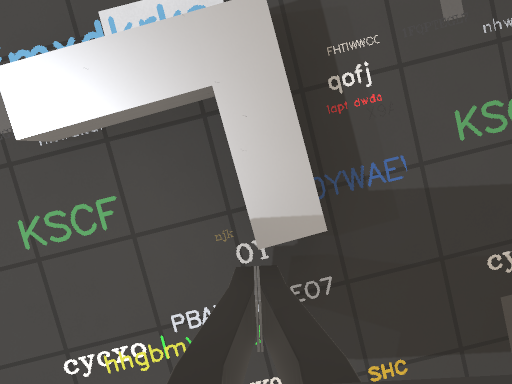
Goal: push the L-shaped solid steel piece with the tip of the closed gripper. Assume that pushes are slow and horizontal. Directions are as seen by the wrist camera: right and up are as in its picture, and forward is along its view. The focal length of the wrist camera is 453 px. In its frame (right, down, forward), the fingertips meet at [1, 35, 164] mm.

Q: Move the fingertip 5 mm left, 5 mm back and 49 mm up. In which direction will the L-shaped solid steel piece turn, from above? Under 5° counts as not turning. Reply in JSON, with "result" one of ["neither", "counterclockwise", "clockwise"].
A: {"result": "counterclockwise"}

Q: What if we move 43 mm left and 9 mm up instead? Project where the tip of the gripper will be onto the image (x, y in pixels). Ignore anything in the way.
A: [139, 262]

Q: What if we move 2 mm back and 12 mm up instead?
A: [257, 256]

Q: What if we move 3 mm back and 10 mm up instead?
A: [257, 264]
